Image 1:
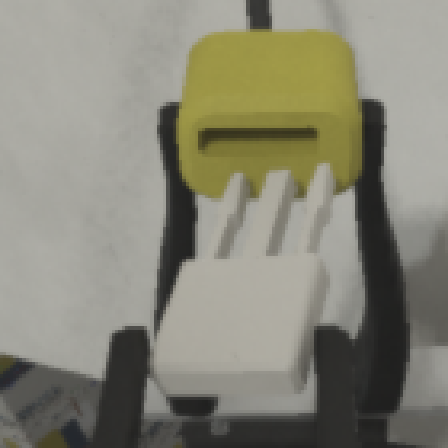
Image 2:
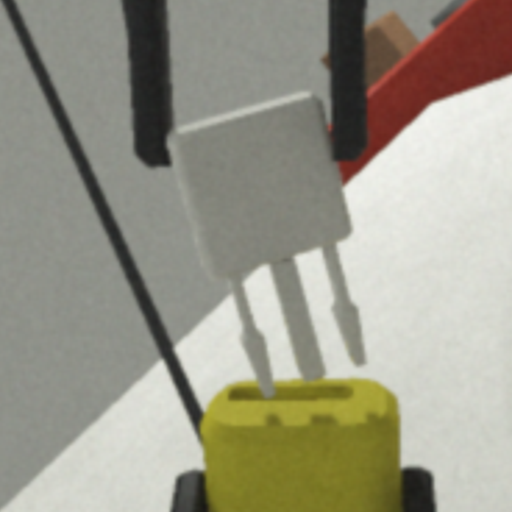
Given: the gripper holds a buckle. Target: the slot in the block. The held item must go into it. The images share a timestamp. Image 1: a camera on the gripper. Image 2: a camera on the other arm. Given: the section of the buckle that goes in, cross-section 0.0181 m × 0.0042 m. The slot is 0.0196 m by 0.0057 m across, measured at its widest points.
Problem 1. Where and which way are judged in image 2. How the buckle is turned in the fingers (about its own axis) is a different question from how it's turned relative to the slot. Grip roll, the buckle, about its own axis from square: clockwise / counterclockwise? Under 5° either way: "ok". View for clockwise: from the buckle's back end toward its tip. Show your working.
Across its tip, its midline runs from (262, 392) to (363, 359)
Square in the fingers, that would run from (261, 386) to (365, 365)
So it's rolled about 16° counterclockwise
Final answer: Counterclockwise

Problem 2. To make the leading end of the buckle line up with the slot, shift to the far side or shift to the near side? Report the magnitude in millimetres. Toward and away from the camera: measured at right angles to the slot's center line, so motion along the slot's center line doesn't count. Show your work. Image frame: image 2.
Image 2: tip at (313, 375), slot at (290, 393)
Image 1: tip at (283, 177), slot at (258, 142)
Let g be the gap along the axis, d the offset away from image 2's camera, and s the offset to the right in image 2
s ≈ 3.7 mm
In image 2 it looks 2.5 mm out along the axis: 0.92 g + 0.4 d - 0.01 s = 2.5
In image 1 it looks 5.6 mm out along the axis: 0.59 g - 0.8 d - 0.11 s = 5.6
Solving: g = 4.6 mm, d = -4.1 mm
Final answer: 4.1 mm to the far side

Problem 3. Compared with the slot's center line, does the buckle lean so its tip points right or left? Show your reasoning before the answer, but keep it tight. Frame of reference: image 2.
Tip at (313, 375)
30 mm back along its center line: (262, 191)
If it were straight, that would be at (304, 181)
The difference has a component of 42.4 px left
At about 7.03 px/mm, that's 42.4 / 7.03 = 6.0 mm
Its back end leans asin(6.0 / 30) = 12° that way, so its tip points right
Final answer: Right

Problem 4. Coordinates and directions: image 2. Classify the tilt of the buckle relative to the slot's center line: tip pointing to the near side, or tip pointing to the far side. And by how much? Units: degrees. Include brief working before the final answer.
If it were straight, the buckle would be seen about 68° from end-on
It's seen about 64° from end-on
Its back end leans 68 - 64 = 4° to the near side, so its tip points to the far side
Final answer: 4° to the far side

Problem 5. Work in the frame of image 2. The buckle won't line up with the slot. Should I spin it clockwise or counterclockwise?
Spin it 15° clockwise.

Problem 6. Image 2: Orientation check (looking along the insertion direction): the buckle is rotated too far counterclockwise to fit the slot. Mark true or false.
True

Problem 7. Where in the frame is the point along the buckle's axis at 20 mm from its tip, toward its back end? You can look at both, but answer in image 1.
(256, 268)

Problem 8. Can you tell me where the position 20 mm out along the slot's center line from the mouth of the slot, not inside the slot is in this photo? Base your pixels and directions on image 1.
(255, 221)

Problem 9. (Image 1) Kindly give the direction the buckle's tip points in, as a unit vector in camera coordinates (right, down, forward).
[0.22, -0.55, 0.81]

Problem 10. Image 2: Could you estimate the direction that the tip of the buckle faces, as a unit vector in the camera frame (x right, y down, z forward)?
[0.23, 0.94, 0.25]

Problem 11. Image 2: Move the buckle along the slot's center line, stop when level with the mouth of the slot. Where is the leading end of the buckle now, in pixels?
(314, 402)

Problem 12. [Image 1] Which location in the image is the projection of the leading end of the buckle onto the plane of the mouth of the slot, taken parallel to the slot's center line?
(283, 161)

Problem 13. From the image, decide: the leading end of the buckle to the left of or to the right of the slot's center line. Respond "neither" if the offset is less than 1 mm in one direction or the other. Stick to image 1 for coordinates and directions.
Right

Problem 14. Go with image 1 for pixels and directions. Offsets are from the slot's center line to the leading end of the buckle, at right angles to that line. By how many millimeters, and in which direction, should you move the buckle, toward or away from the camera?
3.7 mm toward the camera

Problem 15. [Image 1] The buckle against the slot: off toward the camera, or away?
away
